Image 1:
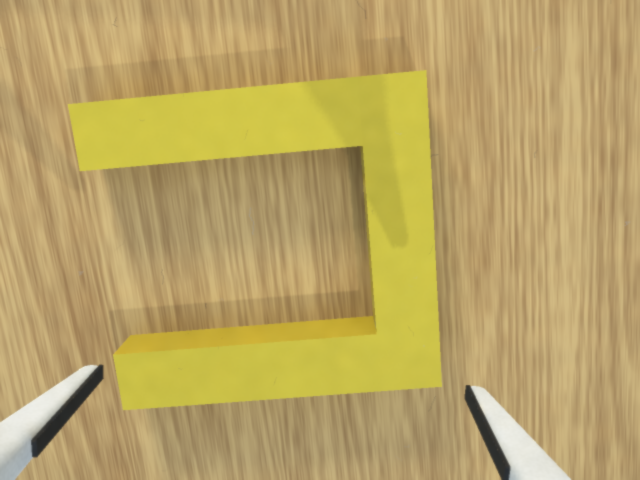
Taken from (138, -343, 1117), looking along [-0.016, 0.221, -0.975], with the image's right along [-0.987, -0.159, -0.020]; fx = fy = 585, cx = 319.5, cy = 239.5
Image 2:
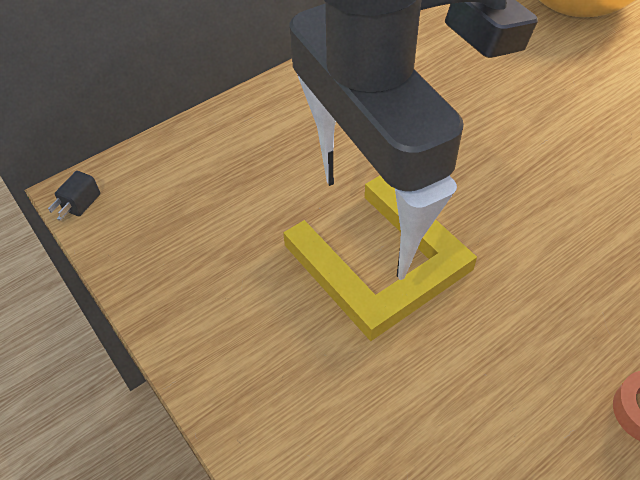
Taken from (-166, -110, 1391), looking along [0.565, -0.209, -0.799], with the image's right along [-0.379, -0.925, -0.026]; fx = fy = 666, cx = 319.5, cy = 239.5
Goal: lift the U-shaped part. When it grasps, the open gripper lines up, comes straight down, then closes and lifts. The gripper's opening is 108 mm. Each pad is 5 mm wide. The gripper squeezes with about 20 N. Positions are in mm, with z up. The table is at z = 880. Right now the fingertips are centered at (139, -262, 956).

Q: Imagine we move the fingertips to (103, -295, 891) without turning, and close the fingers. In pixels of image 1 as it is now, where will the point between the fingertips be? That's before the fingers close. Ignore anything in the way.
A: (400, 243)

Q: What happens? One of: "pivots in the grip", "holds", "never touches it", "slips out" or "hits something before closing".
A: holds

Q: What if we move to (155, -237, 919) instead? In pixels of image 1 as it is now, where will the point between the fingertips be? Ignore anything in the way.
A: (239, 390)

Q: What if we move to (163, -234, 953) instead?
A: (195, 445)

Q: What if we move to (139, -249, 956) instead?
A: (278, 418)
